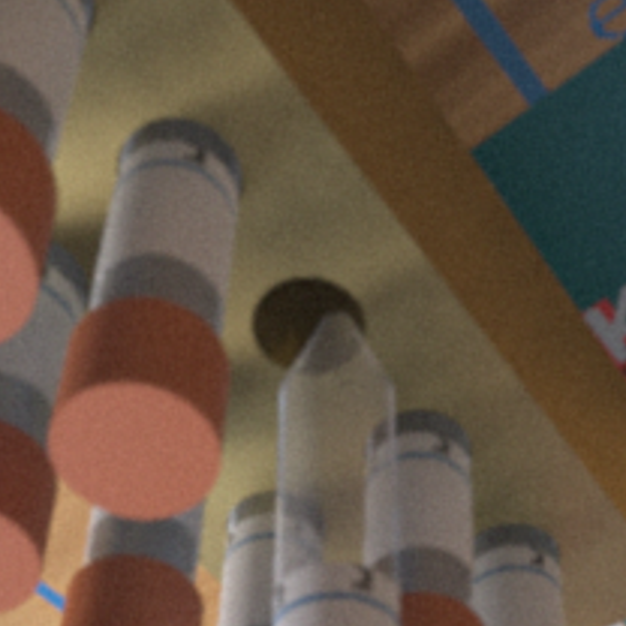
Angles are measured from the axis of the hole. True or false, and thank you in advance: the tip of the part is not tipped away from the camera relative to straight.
True
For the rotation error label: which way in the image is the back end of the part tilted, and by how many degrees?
Right, 2°
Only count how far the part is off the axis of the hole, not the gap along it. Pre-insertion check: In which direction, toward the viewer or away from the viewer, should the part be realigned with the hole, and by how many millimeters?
Away from the viewer, 1 mm
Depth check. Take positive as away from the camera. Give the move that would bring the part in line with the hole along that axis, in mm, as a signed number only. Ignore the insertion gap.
+1
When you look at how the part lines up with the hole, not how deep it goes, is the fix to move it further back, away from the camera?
Yes
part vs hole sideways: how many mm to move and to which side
3 mm, left
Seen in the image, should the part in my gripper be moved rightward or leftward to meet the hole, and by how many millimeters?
Leftward, 3 mm
